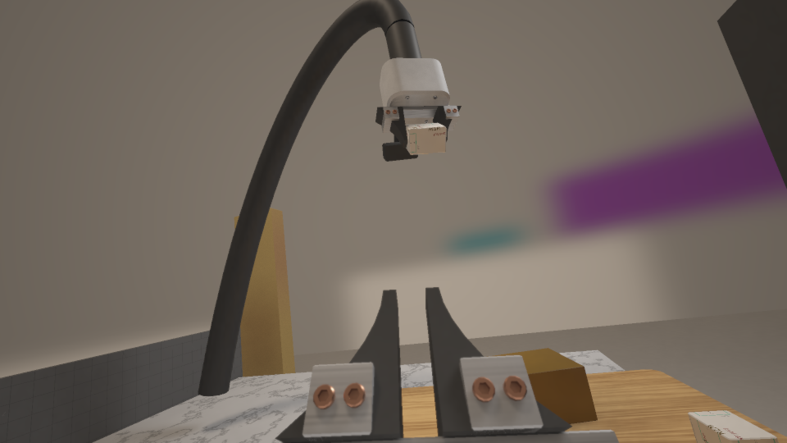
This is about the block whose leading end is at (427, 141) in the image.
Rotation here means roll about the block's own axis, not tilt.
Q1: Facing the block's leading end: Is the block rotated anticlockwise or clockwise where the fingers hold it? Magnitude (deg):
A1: anticlockwise, 3.4°
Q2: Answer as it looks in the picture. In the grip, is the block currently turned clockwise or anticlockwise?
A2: anticlockwise
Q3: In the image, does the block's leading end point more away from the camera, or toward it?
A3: toward
